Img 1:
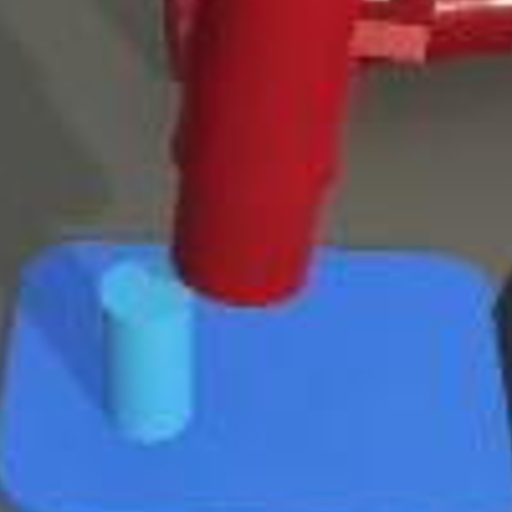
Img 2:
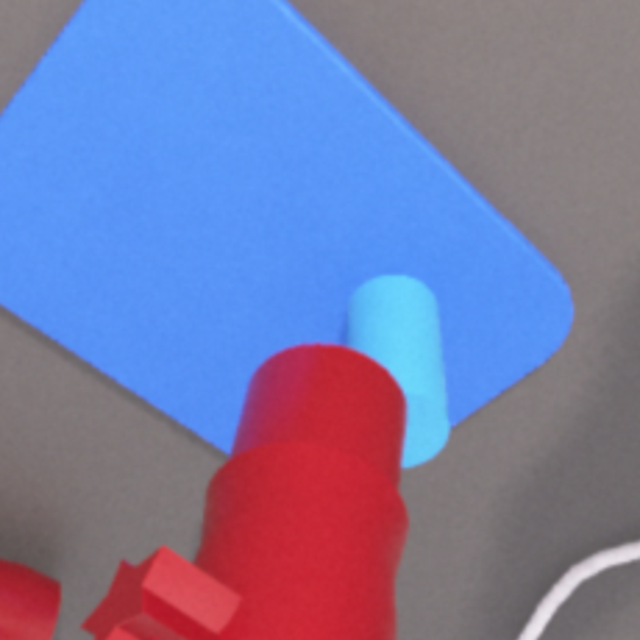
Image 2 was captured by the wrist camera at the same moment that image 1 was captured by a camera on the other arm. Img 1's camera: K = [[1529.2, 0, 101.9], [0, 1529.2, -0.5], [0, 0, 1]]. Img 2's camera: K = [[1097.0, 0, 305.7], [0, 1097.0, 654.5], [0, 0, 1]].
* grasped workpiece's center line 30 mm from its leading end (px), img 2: x=290, y=602
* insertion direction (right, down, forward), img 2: [0.01, -0.82, 0.58]
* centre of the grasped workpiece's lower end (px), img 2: x=326, y=408
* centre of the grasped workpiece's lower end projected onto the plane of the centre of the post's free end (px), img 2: x=326, y=376
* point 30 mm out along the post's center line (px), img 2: x=407, y=615
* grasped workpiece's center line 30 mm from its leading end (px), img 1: x=265, y=79
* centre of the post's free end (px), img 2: x=397, y=431
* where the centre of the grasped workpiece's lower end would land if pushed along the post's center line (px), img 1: x=238, y=294

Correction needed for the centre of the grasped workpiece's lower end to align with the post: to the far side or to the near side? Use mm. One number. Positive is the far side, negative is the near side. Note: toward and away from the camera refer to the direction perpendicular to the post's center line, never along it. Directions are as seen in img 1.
1

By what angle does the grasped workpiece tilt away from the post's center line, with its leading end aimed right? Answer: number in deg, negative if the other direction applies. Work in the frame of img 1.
-6
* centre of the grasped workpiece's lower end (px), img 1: x=238, y=263

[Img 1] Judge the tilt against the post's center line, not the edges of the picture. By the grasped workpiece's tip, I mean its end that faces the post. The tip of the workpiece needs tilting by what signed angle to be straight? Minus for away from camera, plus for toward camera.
-5°

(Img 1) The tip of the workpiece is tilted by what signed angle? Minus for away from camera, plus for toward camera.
+5°
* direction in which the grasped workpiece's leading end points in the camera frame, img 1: [-0.07, 0.88, 0.47]
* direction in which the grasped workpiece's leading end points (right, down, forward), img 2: [0.14, -0.81, 0.58]
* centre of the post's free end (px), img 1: x=145, y=289
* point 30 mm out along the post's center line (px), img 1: x=143, y=121

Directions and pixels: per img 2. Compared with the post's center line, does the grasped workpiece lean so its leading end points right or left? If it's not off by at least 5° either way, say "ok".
right
